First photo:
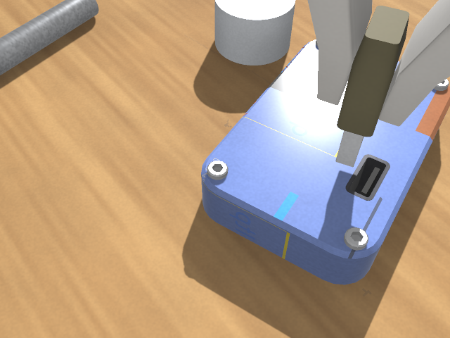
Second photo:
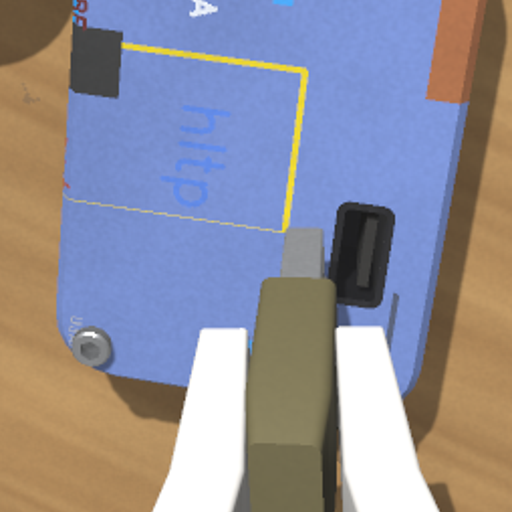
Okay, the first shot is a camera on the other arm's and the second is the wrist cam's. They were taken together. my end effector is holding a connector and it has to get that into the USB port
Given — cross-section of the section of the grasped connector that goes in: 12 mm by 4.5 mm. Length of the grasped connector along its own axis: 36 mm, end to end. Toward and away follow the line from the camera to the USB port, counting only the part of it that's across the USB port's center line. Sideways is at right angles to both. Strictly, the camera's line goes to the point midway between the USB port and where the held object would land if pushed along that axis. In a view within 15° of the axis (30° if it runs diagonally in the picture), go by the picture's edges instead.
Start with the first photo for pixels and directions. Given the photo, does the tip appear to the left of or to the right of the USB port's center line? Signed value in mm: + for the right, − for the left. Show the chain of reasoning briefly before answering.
Tip at (350, 148), USB port at (368, 176)
Gap along the axis ≈ 6.1 mm
Pushed straight in, it lands at (345, 164)
Its miss has a component of 25.6 px to the left
Scale that way ≈ 4.03 px/mm
Offset = 25.6 / 4.03 = 6.4 mm
Answer: -6.4

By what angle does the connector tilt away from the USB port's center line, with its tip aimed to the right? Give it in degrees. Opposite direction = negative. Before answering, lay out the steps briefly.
Tip at (350, 148)
30 mm back along its center line: (380, 49)
If it were straight, that would be at (380, 49)
The difference has a component of 0.0 px to the right
At about 5.06 px/mm, that's 0.0 / 5.06 = 0.0 mm
Its back end leans asin(0.0 / 30) = 0° that way
Answer: 0

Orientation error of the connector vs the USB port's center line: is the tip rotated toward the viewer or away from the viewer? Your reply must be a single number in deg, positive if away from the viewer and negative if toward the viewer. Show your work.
If it were straight, the connector would be seen about 44° from end-on
It's seen about 44° from end-on
Its back end leans 44 - 44 = 0°
Answer: 0

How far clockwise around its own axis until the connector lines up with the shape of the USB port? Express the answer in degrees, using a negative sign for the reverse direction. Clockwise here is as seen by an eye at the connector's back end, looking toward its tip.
9

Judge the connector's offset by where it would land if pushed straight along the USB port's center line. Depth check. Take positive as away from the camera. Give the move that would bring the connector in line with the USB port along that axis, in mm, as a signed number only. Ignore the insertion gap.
-1.7

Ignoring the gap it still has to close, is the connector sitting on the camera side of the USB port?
No
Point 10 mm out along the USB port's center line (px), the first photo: (377, 150)
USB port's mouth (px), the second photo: (360, 255)
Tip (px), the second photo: (306, 270)
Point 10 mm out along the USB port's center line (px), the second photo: (359, 303)
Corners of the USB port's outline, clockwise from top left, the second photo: (345, 208), (387, 214), (373, 302), (333, 296)
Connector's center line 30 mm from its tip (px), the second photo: (290, 451)
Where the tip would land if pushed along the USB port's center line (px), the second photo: (308, 243)
